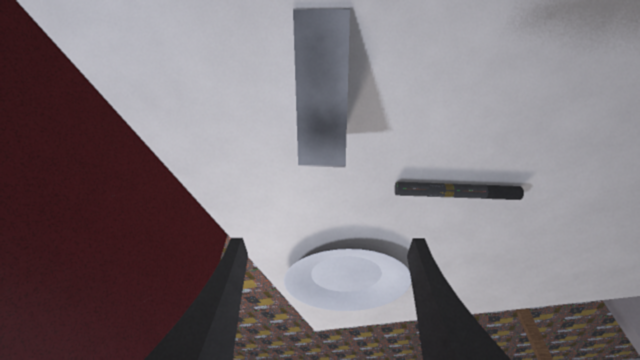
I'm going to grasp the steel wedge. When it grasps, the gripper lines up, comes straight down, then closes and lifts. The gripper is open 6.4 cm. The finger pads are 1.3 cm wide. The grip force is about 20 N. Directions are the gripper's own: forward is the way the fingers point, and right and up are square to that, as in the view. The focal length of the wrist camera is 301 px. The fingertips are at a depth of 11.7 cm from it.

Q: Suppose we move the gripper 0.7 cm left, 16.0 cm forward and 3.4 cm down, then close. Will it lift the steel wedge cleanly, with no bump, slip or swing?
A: Yes

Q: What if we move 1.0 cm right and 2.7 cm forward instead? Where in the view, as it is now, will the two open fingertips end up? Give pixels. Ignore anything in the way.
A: (278, 195) and (419, 195)

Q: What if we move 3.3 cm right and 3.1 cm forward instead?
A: (328, 189) and (468, 189)
